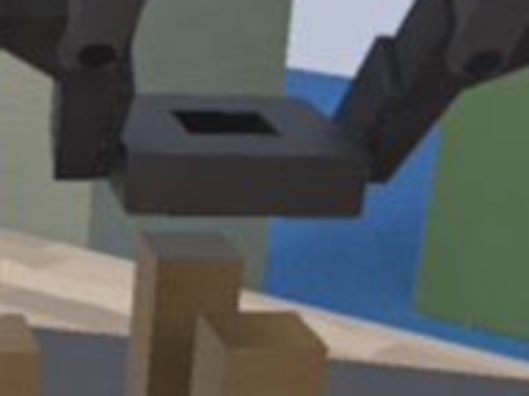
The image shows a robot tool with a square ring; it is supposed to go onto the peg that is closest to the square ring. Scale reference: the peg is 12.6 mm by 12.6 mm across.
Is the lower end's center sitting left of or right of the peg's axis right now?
Right
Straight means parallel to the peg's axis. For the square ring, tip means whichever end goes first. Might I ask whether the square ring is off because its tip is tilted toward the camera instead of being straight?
No
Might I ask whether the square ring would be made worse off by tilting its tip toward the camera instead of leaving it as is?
No
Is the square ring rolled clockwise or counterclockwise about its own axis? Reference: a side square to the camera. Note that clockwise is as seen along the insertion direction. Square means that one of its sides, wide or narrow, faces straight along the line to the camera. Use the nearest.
Counterclockwise
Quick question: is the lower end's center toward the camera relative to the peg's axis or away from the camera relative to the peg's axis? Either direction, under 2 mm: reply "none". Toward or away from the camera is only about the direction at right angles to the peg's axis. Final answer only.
none
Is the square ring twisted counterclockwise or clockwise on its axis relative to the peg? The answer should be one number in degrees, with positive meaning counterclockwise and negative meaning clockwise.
-2
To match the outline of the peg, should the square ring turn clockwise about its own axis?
No
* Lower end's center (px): [217, 181]
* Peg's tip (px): [189, 243]
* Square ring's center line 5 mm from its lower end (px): [221, 147]
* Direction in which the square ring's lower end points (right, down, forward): [-0.04, 0.91, 0.40]
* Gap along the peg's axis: 9 mm
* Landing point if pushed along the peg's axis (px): [211, 244]
